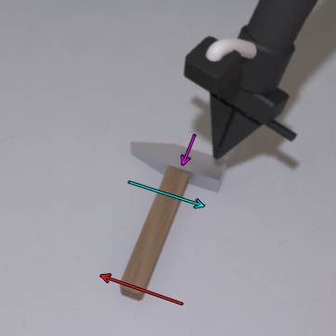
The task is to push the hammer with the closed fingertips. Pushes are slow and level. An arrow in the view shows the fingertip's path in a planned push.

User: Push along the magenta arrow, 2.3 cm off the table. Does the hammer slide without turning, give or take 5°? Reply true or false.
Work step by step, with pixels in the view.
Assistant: The push goes from (194, 135) to (182, 164).
In the view, it goes mostly down.
The center of mass is at (182, 170). Projected to the push's height, it's at (183, 166).
The push's line passes through the center of mass.
Pushing down, through the center of mass, slides it with almost no turn.
Answer: true
